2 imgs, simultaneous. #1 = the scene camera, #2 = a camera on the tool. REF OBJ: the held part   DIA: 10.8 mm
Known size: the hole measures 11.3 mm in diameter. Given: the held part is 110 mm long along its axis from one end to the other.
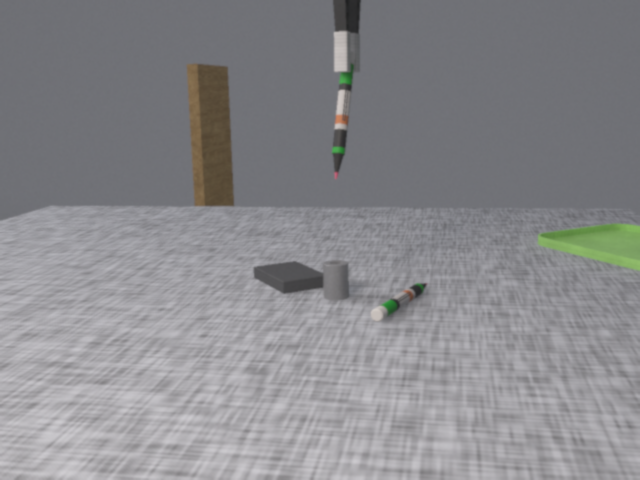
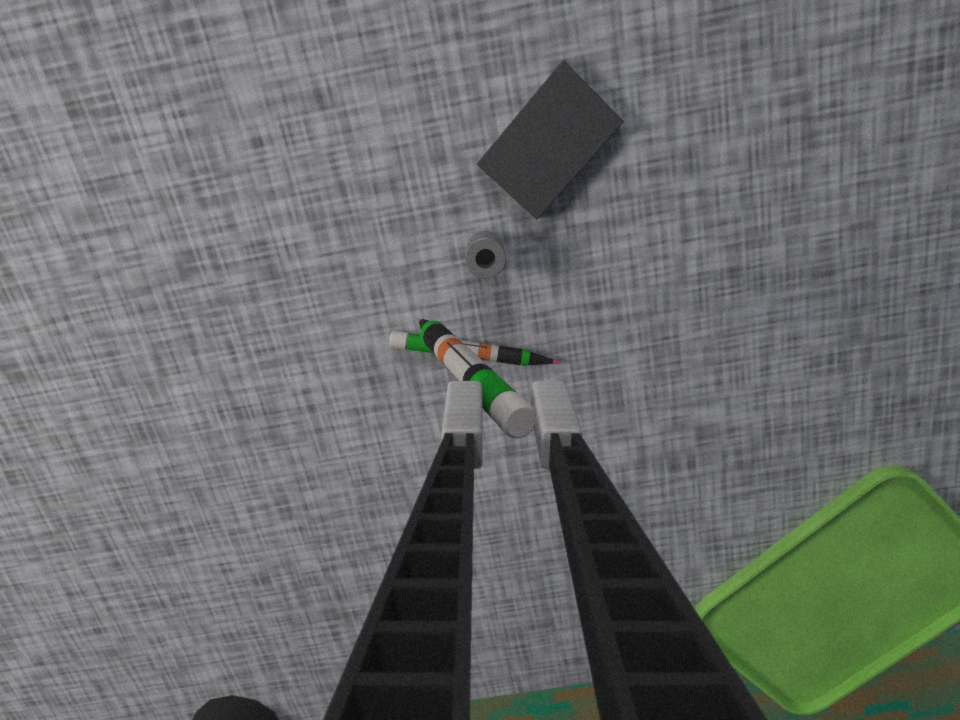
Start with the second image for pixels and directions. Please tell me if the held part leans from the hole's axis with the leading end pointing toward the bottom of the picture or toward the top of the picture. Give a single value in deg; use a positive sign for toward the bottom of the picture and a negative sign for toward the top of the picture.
0
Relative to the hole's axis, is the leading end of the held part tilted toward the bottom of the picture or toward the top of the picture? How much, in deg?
0°
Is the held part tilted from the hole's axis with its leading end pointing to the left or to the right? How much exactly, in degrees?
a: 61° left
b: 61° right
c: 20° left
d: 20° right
c
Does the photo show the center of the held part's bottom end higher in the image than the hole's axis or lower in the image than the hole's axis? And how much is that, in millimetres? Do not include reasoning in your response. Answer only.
lower, 12 mm
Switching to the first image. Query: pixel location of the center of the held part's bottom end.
(335, 179)
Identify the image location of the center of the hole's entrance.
(335, 262)
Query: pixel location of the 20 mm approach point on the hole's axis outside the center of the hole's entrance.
(335, 240)
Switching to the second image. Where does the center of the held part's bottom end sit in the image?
(419, 319)
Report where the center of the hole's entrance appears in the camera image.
(485, 258)
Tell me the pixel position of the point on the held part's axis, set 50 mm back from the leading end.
(454, 354)
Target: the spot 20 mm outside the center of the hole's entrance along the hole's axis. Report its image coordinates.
(485, 265)
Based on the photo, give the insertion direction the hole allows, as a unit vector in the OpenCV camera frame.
[0.00, -0.34, 0.94]
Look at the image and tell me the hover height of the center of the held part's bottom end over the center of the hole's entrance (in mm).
79 mm
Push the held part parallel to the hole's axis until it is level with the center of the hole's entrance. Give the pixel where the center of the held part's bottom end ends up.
(432, 280)
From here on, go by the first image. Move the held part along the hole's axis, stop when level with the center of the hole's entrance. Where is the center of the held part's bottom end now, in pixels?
(337, 271)
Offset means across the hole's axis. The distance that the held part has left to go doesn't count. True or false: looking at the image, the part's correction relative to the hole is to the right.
False
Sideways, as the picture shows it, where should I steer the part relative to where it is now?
Further left
